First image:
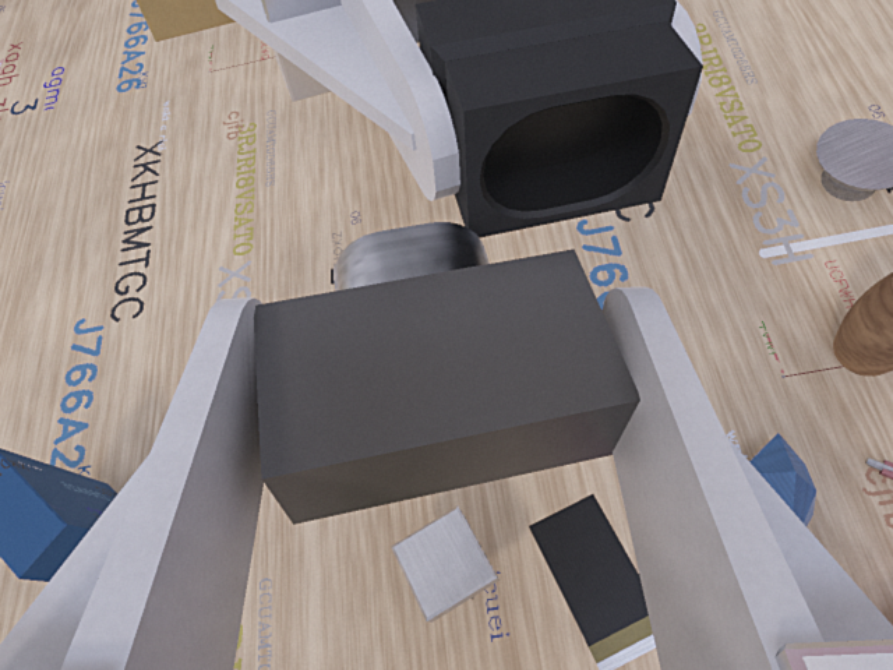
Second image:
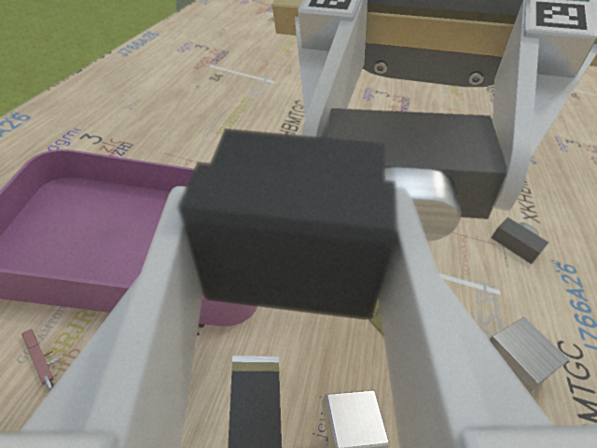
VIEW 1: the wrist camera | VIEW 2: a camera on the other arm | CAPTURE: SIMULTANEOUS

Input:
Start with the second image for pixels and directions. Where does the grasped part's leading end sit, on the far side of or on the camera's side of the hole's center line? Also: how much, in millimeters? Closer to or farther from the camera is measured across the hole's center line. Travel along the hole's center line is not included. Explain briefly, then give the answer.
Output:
The second image: leading end at (410,220), hole at (302,180)
The first image: leading end at (408,260), hole at (574,161)
Let g be the gap along the axis, d the offset away from the second image's camera, and s the offset to the right in the second image
s ≈ 23.6 mm
In the second image it looks -4.4 mm out along the axis: 0.68 g - 0.72 d + 0.15 s = -4.4
In the first image it looks 0.9 mm out along the axis: 0.73 g + 0.59 d - 0.35 s = 0.9
Solving: g = 2.1 mm, d = 13.0 mm
=> 13.0 mm to the far side
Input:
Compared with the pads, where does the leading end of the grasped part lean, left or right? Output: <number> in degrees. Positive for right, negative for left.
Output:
10
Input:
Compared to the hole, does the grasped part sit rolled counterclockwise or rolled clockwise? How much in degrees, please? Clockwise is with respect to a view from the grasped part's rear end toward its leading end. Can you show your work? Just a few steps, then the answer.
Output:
Across its leading end, its midline runs from (364,217) to (457,224)
Matched to the hole, that would run from (364,215) to (456,225)
So it's rolled about 3° clockwise
=> 3° clockwise
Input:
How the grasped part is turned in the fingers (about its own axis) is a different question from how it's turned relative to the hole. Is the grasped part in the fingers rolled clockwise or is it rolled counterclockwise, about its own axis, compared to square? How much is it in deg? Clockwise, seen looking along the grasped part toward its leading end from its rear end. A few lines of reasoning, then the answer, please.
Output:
Across its leading end, its midline runs from (364,217) to (457,224)
Square in the fingers, that would run from (364,217) to (457,223)
So it's rolled about 0°
=> 0°
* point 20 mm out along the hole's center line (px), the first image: (630,272)
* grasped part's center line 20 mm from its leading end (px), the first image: (436,376)
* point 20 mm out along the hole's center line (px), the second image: (312,124)
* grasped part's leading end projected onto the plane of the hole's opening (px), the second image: (410,227)
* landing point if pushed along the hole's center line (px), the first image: (406,250)
